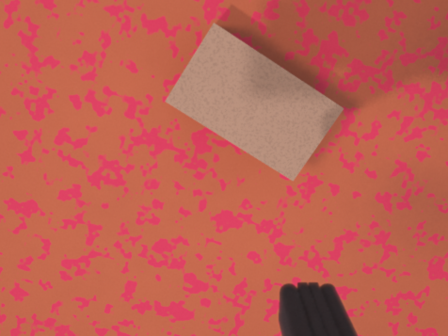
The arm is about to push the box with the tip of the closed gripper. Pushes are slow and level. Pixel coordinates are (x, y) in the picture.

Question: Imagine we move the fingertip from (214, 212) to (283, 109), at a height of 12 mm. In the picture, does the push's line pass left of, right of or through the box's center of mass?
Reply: Right of it

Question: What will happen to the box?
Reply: It slides, and turns counterclockwise by about 35° (seen from above).
